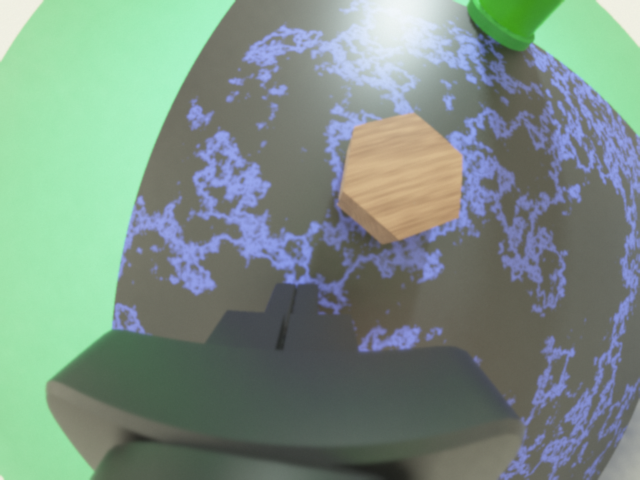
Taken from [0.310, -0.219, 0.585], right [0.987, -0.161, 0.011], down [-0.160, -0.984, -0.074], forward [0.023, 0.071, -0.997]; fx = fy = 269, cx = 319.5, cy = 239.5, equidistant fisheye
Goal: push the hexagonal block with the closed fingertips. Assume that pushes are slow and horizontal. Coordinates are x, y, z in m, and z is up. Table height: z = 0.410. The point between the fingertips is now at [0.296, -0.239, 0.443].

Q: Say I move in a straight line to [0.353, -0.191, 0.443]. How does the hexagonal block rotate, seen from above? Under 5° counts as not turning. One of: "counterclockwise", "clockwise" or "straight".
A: straight
